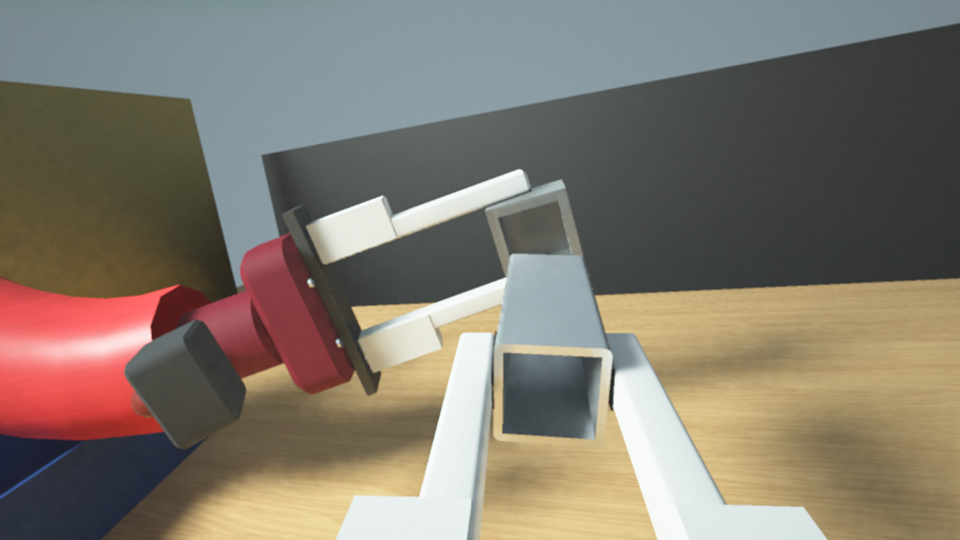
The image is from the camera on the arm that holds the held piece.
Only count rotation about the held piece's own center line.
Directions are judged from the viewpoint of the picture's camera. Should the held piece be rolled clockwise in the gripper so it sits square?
no

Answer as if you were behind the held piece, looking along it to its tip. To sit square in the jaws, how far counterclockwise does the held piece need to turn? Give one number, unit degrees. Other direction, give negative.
2

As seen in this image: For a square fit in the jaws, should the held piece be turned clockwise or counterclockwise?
counterclockwise
